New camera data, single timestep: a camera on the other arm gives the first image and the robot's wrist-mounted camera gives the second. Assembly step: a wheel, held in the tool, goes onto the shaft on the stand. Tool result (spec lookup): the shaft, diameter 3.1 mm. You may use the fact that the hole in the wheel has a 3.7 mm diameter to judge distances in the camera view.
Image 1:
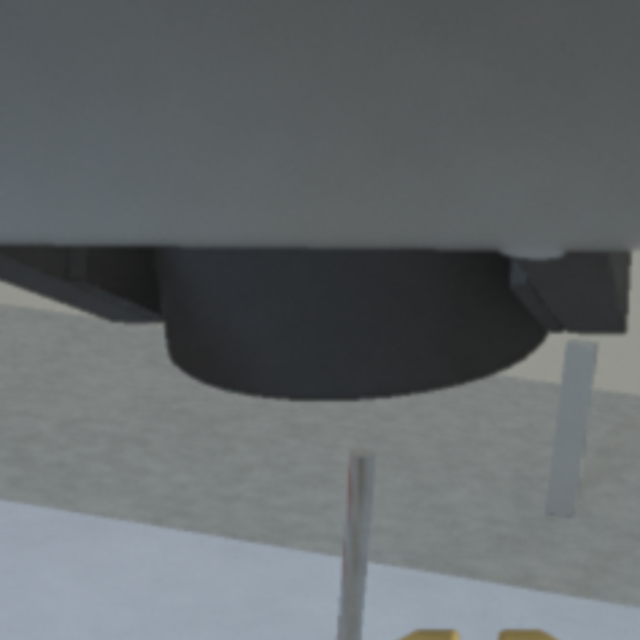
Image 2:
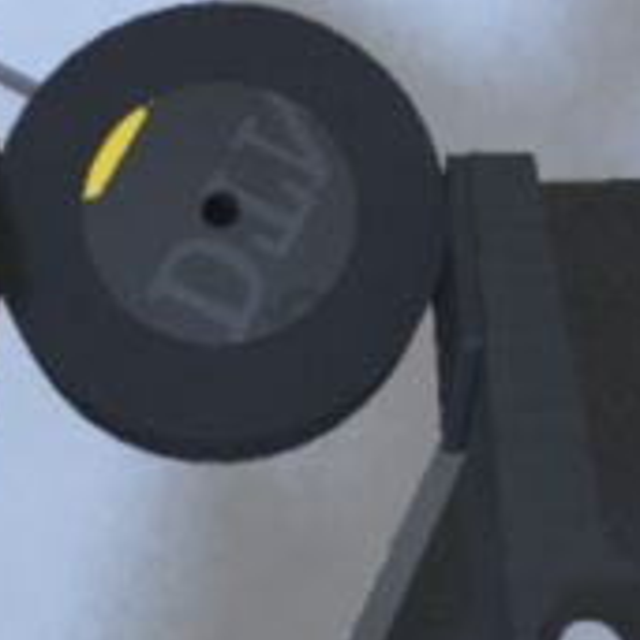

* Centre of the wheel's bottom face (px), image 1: (360, 339)
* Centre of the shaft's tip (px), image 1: (363, 453)
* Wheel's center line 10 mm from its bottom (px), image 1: (354, 251)
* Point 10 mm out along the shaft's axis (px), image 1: (369, 371)
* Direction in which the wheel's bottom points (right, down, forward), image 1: [0.04, 0.91, 0.41]
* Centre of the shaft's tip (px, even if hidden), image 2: (207, 253)
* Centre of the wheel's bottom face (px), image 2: (222, 253)
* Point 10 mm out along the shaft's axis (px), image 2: (217, 220)
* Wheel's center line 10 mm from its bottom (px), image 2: (221, 227)
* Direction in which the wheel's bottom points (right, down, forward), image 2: [-0.09, 0.38, 0.92]
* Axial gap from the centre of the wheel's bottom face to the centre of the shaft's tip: 15.0 mm
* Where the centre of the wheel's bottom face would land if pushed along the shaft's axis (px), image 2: (206, 302)
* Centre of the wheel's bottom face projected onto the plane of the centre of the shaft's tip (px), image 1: (351, 466)
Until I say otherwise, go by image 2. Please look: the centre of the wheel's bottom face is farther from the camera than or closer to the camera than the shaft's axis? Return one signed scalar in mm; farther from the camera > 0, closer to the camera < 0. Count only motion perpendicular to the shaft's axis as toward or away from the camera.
-5.5
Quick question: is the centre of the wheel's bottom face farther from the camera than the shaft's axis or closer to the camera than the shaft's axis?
Closer
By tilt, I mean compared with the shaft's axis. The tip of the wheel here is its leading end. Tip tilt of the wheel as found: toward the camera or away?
As found, the tip is tilted 8° away from the camera.
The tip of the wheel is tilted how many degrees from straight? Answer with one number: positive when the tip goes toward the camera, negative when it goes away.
-8°
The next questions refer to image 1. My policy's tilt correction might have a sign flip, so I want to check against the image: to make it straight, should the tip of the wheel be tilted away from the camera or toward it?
The tip should be tilted toward the camera.
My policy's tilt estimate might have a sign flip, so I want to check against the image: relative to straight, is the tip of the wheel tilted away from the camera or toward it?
The tip is tilted away from the camera.
